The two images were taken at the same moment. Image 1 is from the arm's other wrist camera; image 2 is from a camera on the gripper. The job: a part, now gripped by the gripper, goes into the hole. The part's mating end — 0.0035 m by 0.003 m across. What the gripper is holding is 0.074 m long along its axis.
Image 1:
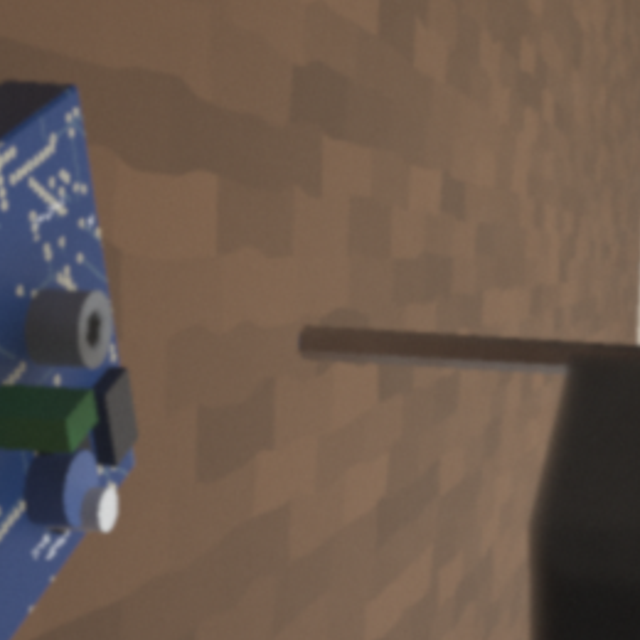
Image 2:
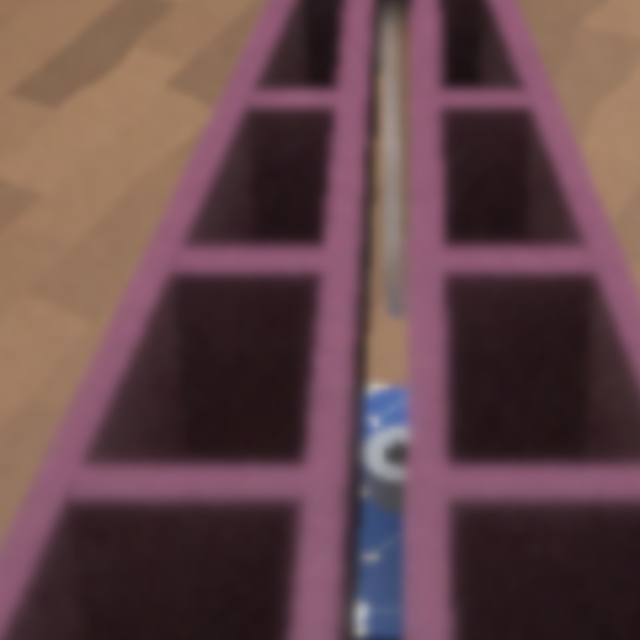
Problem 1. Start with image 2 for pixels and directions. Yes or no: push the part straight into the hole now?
Yes. It's lined up and straight, so slide it straight in.
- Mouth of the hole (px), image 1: [95, 329]
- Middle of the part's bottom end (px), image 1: [302, 342]
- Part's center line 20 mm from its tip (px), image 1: [501, 353]
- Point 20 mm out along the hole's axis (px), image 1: [297, 341]
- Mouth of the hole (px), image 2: [400, 452]
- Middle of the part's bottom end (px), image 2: [400, 309]
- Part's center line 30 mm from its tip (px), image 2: [398, 69]
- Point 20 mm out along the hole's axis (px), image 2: [399, 313]
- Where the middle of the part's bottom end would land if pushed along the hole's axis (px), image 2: [401, 452]
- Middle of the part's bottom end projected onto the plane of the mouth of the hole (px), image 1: [95, 330]
